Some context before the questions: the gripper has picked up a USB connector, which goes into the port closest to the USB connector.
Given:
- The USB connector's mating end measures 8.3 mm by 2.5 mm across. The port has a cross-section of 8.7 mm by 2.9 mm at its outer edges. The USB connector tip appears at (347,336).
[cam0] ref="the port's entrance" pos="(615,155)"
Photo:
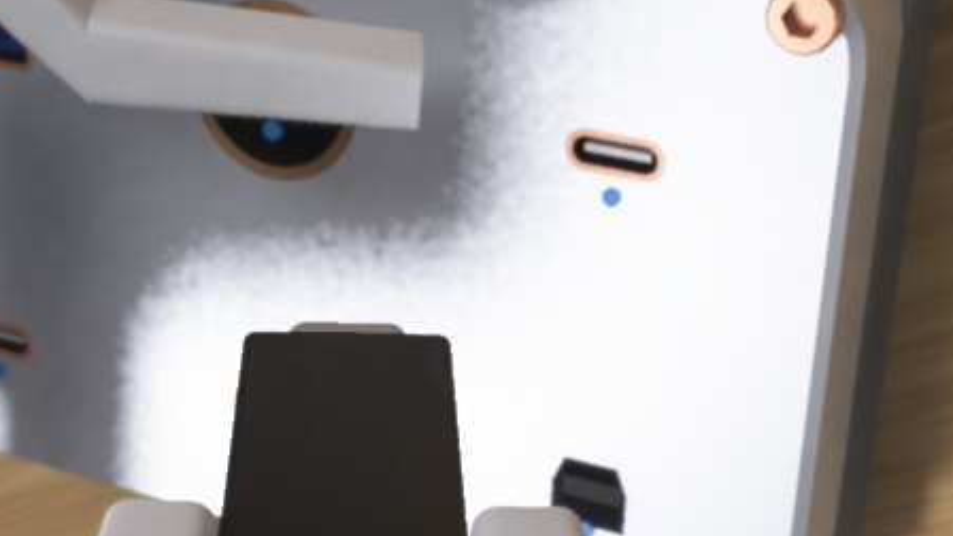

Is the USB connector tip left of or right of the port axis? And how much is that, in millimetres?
Right, 0.9 mm
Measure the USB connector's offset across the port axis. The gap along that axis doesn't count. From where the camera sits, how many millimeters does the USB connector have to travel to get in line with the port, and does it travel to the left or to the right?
0.9 mm, to the left
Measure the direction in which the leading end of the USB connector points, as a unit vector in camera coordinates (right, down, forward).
[0.00, -0.41, 0.91]
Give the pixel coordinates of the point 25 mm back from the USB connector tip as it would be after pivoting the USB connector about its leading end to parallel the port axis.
(155,495)
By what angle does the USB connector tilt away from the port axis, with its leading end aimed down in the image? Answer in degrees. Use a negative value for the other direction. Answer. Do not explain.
-1
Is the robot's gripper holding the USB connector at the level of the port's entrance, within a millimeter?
No
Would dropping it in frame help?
Yes
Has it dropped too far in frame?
No
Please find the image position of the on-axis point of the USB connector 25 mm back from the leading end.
(343,526)
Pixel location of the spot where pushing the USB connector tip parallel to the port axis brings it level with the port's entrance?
(627,103)
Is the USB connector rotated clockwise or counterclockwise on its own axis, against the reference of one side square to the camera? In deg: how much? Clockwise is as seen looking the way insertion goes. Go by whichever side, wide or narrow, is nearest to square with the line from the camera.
0 degrees
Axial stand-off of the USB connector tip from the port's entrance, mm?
57.0 mm
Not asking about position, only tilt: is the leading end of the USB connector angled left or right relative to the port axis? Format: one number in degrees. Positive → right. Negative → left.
-27
